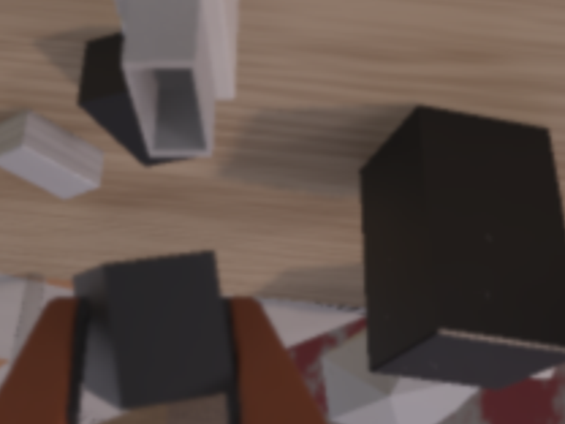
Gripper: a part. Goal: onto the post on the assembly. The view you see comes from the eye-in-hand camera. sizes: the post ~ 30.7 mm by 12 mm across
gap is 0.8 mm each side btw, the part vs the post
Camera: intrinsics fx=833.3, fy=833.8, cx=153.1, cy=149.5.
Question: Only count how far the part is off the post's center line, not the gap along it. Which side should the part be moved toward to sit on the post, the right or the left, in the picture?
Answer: right
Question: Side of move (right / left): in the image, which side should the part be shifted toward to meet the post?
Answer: Right
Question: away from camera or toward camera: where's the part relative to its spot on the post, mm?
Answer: toward camera, 1.4 mm
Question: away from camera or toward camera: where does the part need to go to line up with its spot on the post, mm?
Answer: away from camera, 1.4 mm
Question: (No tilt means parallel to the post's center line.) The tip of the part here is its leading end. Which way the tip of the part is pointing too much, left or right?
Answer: It points too much to the left.
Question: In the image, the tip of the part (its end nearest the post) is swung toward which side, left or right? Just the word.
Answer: left
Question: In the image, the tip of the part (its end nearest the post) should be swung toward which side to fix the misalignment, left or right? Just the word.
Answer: right
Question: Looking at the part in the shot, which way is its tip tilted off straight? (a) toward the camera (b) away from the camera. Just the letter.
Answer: a
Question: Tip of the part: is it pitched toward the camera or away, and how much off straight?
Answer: Toward, 19.7°
